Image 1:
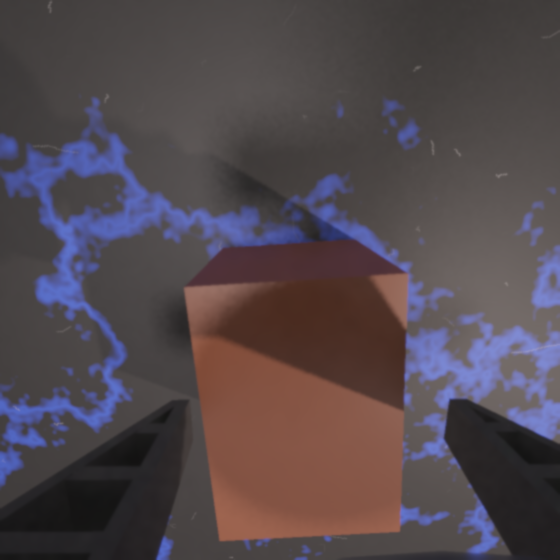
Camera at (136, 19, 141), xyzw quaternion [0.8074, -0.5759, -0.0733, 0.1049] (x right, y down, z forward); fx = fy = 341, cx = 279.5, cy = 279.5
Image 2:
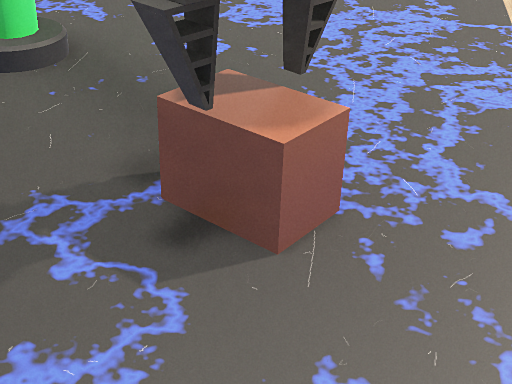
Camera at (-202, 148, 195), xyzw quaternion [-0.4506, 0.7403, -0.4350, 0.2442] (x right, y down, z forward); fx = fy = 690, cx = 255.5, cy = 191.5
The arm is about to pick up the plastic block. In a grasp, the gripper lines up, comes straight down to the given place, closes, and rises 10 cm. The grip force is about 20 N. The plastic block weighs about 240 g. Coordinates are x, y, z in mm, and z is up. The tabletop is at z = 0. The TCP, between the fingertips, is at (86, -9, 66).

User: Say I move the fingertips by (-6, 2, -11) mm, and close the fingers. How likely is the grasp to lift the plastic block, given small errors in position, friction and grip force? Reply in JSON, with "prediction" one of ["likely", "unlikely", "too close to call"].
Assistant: {"prediction": "likely"}

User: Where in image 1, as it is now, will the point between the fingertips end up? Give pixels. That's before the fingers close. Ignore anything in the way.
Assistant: (300, 409)
